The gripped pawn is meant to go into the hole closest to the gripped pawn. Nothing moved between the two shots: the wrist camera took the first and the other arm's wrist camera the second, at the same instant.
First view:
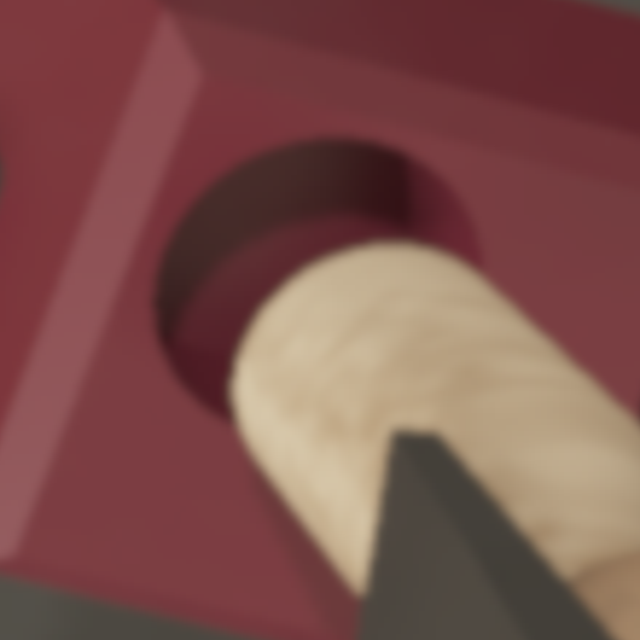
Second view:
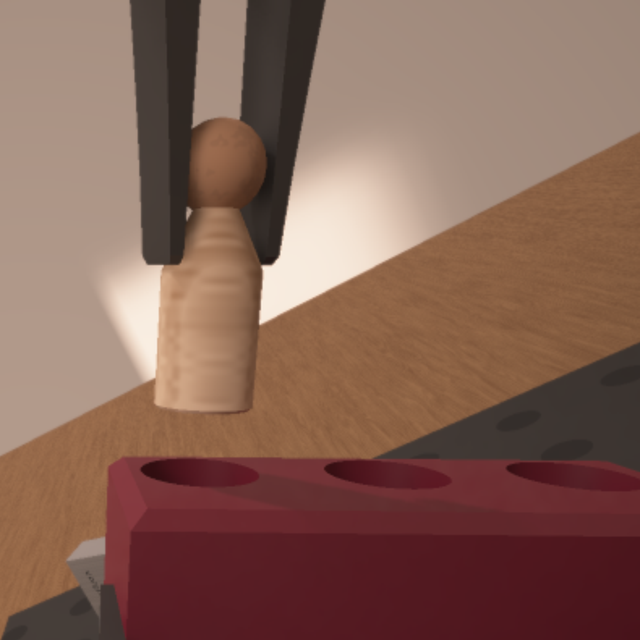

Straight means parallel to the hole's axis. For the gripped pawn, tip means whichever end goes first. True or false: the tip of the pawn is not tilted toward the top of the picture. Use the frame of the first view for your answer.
True
